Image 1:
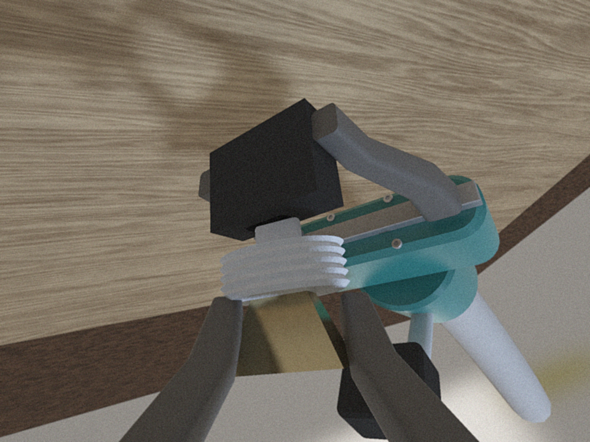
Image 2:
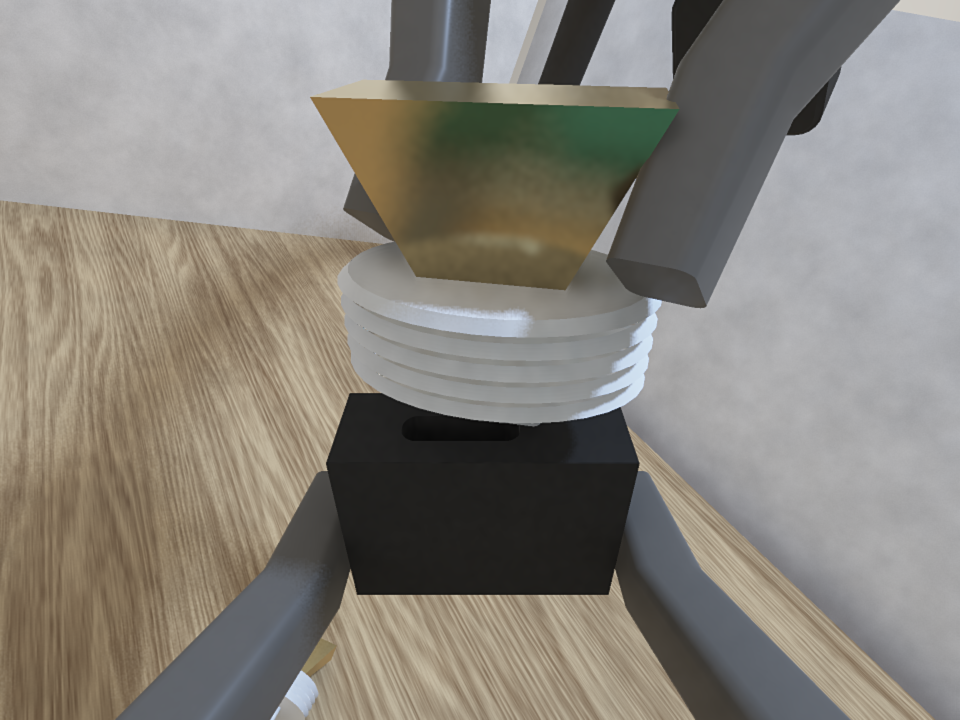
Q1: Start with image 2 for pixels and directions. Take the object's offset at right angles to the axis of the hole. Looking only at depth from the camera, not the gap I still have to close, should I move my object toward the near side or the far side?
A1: Toward the near side.

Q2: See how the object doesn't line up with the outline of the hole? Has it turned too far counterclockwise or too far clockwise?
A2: clockwise

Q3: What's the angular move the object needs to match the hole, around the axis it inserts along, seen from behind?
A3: 12 degrees counterclockwise

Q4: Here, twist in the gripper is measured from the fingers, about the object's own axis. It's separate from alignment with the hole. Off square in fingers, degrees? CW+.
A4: -25°

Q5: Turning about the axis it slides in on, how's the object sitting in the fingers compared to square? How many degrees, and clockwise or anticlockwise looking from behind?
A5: 25 degrees anticlockwise

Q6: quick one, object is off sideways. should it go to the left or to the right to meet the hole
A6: to the left
